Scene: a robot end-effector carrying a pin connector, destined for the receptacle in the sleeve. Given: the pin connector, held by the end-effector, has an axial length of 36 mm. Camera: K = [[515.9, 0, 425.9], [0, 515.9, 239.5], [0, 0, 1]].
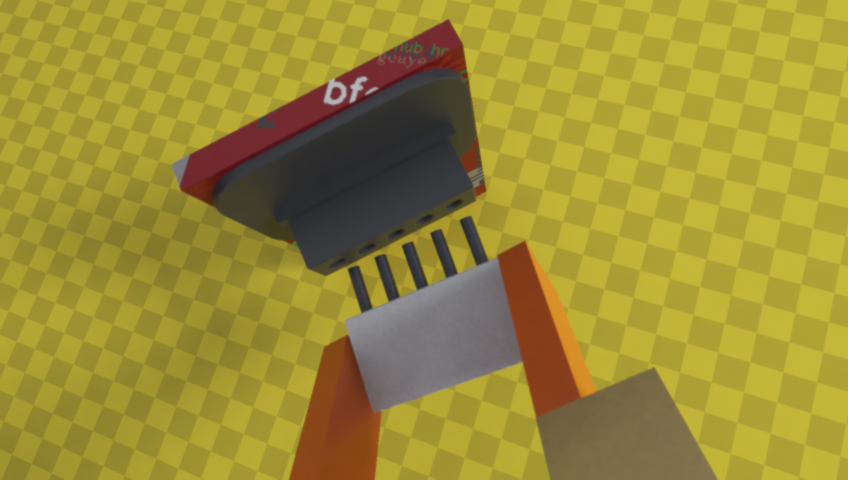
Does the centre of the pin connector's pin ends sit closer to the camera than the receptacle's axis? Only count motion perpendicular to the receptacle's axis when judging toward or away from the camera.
no
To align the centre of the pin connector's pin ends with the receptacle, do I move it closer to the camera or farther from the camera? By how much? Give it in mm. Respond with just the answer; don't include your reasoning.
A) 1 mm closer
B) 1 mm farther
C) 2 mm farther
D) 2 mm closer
D
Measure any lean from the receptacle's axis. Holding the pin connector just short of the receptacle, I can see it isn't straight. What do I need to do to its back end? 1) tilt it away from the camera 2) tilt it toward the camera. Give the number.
2
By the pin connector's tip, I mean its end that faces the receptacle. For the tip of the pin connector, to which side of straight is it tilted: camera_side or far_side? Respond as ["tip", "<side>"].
["tip", "camera_side"]
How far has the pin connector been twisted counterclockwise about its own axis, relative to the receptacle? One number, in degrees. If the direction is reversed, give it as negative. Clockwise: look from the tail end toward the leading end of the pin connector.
12
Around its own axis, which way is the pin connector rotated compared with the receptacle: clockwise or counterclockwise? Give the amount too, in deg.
12° counterclockwise
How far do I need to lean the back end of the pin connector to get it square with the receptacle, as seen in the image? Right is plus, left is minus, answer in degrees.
6°
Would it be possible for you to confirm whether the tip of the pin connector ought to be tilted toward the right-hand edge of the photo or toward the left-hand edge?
It ought to be tilted toward the left-hand edge.
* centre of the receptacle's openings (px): [395, 234]
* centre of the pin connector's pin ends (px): [407, 244]
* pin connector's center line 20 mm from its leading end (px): [434, 320]
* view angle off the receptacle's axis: 73°
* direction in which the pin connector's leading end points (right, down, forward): [-0.33, -0.92, 0.23]
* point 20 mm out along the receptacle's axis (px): [430, 307]
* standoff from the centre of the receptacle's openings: 3 mm
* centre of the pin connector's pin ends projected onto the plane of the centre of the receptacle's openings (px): [402, 233]
